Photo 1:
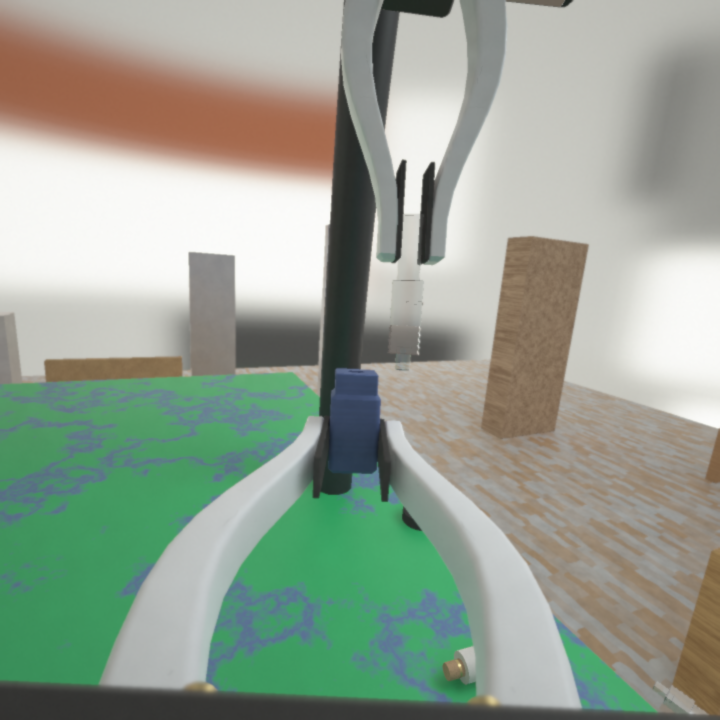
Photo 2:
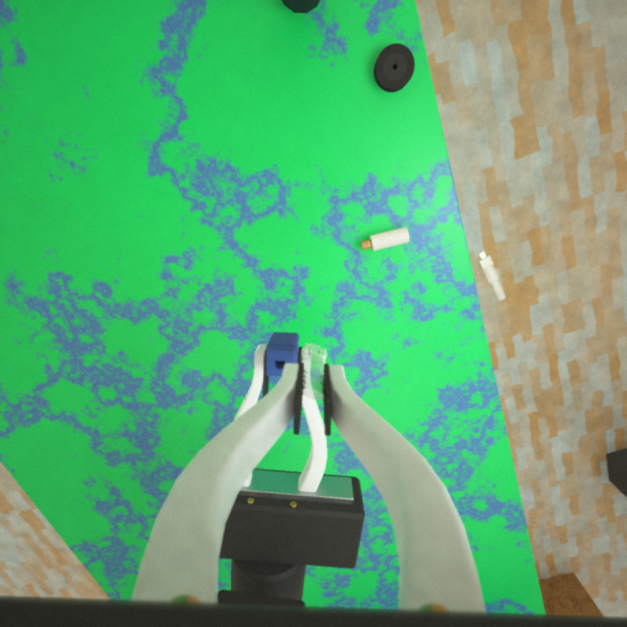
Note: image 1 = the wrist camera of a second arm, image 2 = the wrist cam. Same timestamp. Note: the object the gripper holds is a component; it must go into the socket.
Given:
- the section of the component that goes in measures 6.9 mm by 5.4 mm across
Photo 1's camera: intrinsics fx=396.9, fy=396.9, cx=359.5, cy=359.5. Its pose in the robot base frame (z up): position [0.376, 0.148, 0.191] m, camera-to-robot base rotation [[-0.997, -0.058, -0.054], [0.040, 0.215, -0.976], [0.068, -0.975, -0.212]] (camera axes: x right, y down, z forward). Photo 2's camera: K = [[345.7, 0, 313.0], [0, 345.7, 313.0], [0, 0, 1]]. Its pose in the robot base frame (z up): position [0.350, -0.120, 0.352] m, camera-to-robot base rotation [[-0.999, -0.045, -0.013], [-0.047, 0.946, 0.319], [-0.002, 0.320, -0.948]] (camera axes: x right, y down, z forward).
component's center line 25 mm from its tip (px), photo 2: (313, 360)
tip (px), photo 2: (314, 346)
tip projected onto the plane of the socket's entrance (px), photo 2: (314, 346)
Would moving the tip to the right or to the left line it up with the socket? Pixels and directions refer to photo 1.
left
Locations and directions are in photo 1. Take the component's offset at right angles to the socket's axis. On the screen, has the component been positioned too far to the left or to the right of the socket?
It has been positioned too far to the right.
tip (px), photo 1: (402, 369)
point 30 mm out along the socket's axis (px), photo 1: (359, 300)
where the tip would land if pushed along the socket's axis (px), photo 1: (402, 370)
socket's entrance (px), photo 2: (279, 363)
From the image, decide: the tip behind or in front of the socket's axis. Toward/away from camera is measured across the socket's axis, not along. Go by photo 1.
behind
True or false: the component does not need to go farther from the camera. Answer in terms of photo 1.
True
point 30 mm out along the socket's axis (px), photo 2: (274, 382)
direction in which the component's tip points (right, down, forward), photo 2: [0.01, -0.21, 0.98]
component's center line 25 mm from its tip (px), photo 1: (405, 315)
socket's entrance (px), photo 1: (356, 371)
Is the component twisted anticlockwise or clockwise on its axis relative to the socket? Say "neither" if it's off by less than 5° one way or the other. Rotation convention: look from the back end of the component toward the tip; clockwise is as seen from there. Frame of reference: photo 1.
clockwise
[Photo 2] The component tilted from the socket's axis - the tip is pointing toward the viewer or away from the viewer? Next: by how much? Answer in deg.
0°
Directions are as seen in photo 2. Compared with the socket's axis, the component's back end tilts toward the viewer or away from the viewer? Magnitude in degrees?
0°
